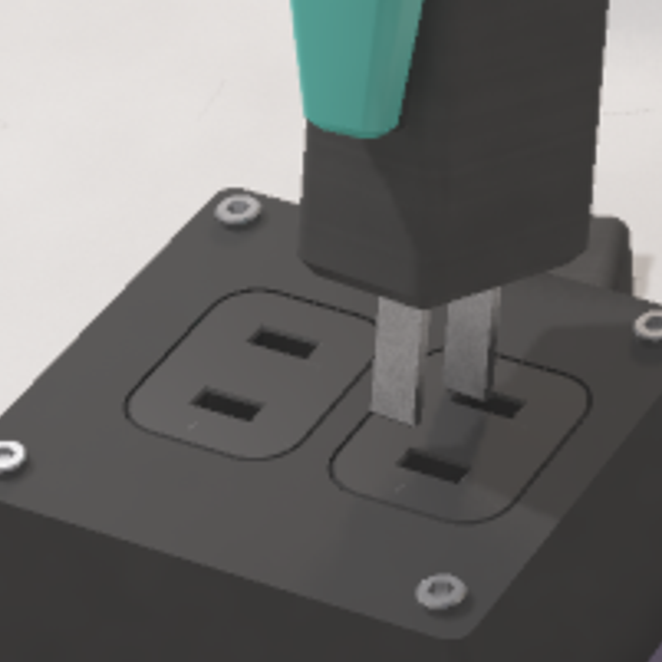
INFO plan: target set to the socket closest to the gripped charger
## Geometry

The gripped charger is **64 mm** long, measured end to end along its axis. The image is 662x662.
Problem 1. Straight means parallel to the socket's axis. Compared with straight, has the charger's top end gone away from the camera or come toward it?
Away
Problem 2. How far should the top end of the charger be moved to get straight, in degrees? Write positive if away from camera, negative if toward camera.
-18.2°
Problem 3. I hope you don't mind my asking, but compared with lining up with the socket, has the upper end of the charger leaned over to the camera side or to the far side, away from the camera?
Far side
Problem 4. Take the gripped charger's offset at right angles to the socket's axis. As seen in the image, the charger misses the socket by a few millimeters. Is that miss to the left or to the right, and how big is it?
To the left, 3.2 mm
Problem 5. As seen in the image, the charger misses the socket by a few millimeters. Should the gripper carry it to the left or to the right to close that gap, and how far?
To the right, 3.2 mm
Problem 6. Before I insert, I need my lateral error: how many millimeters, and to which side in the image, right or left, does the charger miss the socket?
3.2 mm, left
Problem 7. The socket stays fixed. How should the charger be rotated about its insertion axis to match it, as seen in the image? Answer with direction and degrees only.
counterclockwise 10.7 degrees
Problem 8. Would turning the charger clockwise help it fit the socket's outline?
No.
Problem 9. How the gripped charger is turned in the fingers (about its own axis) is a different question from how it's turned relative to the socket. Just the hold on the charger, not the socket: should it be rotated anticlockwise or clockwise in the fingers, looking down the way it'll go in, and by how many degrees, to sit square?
Anticlockwise, 10.7°
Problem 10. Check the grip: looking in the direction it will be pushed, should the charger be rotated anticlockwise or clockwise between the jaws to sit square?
It should be rotated anticlockwise between the jaws.
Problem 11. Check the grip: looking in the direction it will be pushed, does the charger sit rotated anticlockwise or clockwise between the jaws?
It sits rotated clockwise between the jaws.
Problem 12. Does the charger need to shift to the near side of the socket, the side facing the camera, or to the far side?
near
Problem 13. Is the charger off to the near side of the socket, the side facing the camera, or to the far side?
far
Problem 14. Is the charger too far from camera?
Yes
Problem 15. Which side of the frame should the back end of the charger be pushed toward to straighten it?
Left
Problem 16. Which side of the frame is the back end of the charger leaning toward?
Right
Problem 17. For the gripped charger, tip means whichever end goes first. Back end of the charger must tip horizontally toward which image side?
Left
